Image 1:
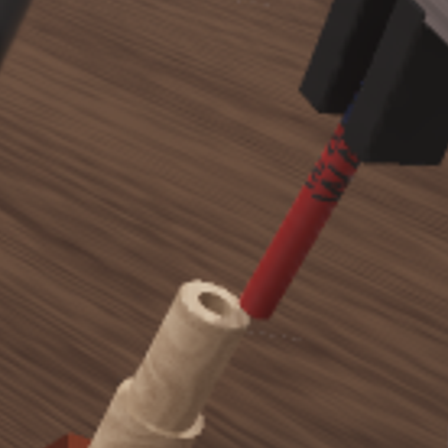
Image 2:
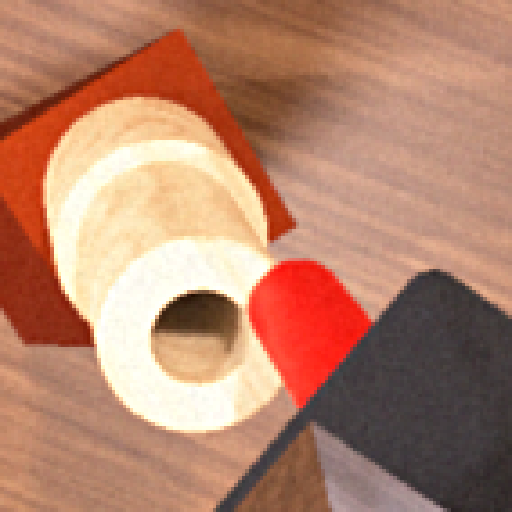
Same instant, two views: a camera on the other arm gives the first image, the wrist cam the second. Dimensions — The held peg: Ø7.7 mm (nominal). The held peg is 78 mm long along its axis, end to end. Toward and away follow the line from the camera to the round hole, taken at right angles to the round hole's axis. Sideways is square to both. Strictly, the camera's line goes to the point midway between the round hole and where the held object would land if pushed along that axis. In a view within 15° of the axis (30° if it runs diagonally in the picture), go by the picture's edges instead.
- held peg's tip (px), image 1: (253, 310)
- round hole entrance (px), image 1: (216, 304)
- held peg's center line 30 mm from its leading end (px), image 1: (319, 196)
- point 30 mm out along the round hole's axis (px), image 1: (277, 188)
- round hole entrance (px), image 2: (200, 337)
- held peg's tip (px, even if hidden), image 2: (294, 304)
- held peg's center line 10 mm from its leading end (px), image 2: (321, 343)
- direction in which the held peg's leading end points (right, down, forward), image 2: [-0.10, -0.38, 0.92]
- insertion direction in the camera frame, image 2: [-0.08, -0.38, 0.92]
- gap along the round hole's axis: 2.1 mm
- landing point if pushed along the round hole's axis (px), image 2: (290, 296)
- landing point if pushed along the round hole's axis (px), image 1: (249, 318)

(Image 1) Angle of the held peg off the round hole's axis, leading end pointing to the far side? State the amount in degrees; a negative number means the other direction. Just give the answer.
+0.2

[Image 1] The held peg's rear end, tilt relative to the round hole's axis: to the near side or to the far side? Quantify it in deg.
near side, 0.2 deg

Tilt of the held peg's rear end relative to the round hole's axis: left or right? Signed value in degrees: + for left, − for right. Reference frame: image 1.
-1.1

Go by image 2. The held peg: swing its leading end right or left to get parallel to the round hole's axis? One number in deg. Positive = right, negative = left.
+1.0
